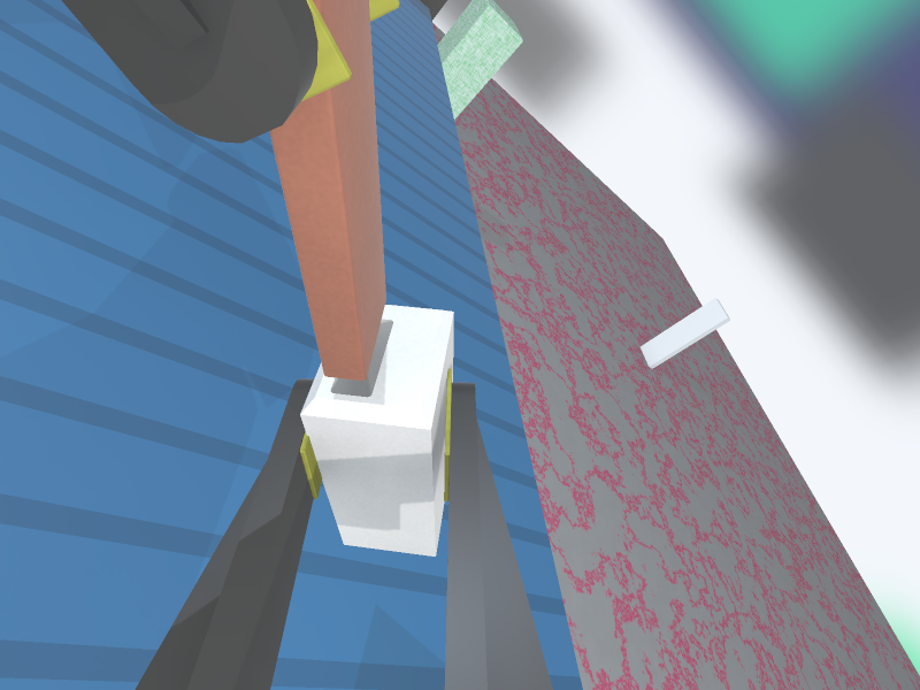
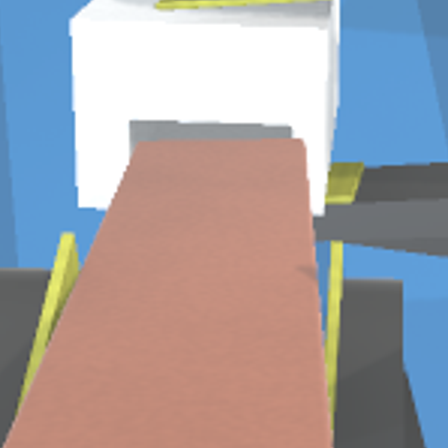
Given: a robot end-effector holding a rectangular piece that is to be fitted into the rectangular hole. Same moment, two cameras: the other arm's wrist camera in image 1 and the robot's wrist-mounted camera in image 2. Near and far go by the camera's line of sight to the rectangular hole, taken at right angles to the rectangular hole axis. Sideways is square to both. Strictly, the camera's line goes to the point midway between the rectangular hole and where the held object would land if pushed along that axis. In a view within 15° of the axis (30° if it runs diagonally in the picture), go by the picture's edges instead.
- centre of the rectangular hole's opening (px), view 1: x=363, y=354
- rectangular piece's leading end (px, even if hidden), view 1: x=357, y=335
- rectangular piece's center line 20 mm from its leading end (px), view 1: x=345, y=246
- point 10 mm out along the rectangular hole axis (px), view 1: x=357, y=314
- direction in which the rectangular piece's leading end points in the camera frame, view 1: [-0.07, 0.62, 0.78]
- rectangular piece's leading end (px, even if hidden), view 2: x=222, y=168
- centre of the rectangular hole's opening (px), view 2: x=210, y=152
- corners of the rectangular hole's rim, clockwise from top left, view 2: x=127, y=119, x=293, y=125, x=292, y=184, x=129, y=179
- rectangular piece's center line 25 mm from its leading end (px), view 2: x=212, y=229
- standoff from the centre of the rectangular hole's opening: 7.1 mm
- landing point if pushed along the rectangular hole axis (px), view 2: x=229, y=151
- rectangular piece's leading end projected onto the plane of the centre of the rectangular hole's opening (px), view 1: x=362, y=363
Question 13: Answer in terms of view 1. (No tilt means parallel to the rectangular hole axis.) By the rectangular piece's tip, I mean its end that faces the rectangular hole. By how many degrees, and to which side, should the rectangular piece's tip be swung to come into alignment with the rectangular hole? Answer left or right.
1.6 degrees, right
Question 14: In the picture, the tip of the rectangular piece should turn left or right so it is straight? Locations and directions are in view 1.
right
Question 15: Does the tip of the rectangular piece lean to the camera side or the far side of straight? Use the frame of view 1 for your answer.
It leans to the far side, by 5.1°.
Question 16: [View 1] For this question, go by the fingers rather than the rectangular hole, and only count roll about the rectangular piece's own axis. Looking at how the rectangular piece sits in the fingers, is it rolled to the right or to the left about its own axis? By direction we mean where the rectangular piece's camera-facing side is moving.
right
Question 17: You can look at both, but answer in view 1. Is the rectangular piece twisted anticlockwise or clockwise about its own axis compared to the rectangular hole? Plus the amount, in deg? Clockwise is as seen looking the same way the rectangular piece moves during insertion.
1.9 degrees anticlockwise
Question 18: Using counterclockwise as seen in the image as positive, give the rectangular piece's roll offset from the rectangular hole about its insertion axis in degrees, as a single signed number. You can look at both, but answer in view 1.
1.9
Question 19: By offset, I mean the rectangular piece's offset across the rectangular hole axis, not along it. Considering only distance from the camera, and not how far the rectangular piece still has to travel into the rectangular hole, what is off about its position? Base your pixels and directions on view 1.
It is too close to the camera
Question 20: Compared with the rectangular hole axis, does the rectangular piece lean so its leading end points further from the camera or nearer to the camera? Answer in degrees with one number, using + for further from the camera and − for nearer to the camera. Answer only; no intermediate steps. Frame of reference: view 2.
4.6
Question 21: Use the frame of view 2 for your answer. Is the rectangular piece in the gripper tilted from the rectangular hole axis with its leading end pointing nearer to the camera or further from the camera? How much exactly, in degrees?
4.6 degrees further
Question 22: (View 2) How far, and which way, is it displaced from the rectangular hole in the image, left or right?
1.9 mm right
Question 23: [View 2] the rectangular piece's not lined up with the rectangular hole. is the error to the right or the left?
to the right
